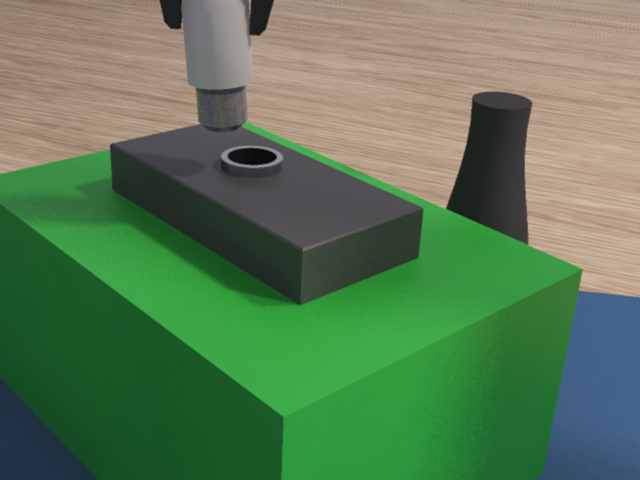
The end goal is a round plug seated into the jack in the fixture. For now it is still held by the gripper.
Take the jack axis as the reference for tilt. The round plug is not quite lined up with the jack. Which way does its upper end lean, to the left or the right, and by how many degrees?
To the left, 4°
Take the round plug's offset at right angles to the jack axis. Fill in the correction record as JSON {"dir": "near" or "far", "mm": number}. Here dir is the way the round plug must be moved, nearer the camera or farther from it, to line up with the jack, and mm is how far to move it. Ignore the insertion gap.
{"dir": "far", "mm": 3}
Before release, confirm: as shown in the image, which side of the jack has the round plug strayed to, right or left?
Left
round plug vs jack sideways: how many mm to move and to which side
9 mm, right
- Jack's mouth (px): (252, 156)
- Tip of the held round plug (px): (223, 126)
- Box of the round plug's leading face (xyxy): [206, 121, 240, 132]
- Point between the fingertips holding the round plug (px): (215, 30)
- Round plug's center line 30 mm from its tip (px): (216, 24)
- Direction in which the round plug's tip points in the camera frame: [0.02, 0.90, 0.43]
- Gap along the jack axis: 11 mm
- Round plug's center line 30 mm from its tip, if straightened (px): (223, 25)
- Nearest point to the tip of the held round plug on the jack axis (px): (252, 123)
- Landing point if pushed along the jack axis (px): (223, 160)
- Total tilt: 4 degrees
